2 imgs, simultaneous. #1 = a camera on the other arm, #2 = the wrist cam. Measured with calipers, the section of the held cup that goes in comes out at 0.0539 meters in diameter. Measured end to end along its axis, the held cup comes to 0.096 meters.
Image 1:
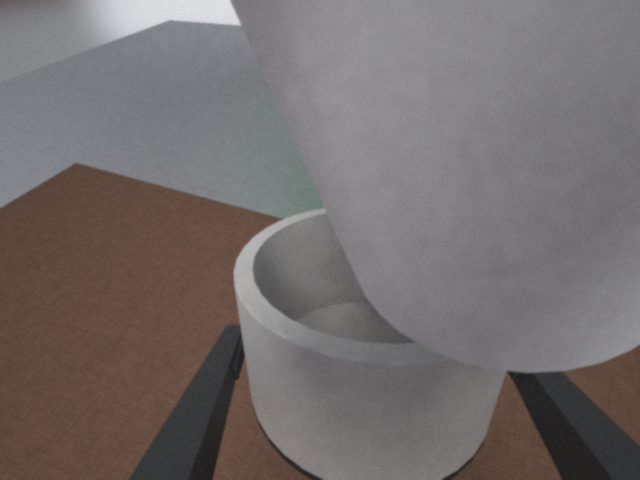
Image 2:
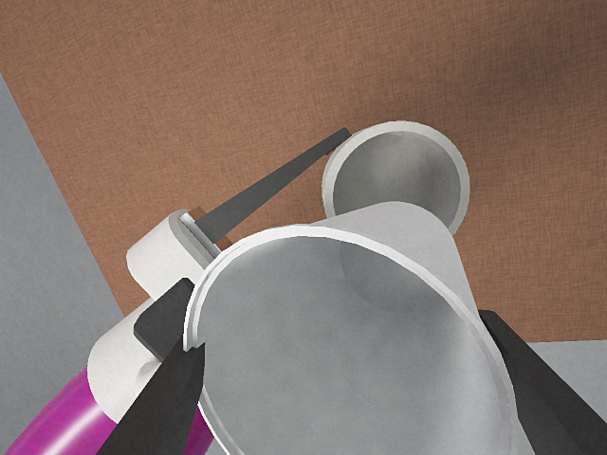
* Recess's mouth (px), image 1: [374, 257]
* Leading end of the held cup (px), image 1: [492, 233]
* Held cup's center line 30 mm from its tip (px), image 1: [509, 75]
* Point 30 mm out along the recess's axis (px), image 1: [381, 138]
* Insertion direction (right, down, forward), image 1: [0.01, 0.88, 0.47]
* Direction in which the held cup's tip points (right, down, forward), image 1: [0.25, 0.68, 0.69]
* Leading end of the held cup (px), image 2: [394, 259]
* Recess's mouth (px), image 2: [396, 196]
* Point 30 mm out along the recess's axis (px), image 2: [413, 207]
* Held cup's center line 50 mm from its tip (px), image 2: [368, 304]
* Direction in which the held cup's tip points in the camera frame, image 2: [0.41, -0.21, 0.89]
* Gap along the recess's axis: 16.3 mm
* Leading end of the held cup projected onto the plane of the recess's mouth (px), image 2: [387, 248]
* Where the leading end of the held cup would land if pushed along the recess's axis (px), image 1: [475, 302]
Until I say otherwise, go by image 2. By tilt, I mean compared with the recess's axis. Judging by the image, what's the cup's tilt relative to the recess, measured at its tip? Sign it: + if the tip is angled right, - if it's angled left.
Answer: 22°
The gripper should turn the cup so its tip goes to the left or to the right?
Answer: So the tip goes to the left.
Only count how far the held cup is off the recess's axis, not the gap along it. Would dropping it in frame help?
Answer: No
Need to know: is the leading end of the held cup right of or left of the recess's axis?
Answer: Left
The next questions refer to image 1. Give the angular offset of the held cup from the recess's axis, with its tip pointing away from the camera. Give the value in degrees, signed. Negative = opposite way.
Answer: 21
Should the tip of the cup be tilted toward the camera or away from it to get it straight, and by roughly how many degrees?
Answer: Toward the camera, 21°
